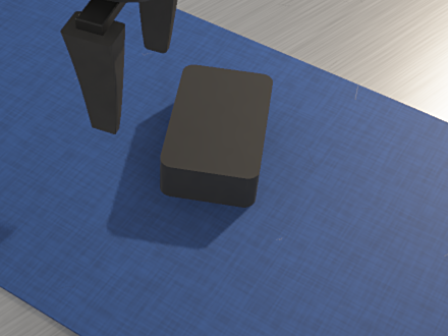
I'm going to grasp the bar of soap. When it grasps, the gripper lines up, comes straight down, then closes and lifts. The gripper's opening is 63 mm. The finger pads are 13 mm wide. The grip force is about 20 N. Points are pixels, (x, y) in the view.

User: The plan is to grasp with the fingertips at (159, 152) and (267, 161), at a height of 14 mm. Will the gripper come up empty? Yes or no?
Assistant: No
